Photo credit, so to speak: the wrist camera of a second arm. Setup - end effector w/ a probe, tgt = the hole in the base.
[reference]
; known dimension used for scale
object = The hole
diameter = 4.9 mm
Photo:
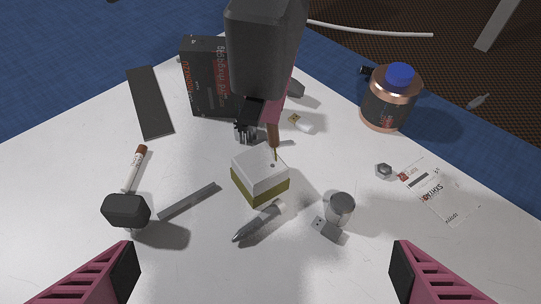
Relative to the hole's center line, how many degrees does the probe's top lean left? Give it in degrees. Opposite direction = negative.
7

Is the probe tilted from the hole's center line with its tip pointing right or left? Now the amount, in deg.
Right, 7 degrees
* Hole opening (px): (272, 165)
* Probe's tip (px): (276, 161)
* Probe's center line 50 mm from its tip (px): (272, 126)
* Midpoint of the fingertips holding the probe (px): (271, 114)
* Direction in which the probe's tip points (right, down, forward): [0.09, 0.63, 0.77]
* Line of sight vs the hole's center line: 35 degrees
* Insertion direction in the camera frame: [-0.03, 0.60, 0.80]
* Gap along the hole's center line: 8.2 mm
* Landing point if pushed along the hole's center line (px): (276, 166)
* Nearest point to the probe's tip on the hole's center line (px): (272, 160)
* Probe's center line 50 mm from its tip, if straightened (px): (278, 127)
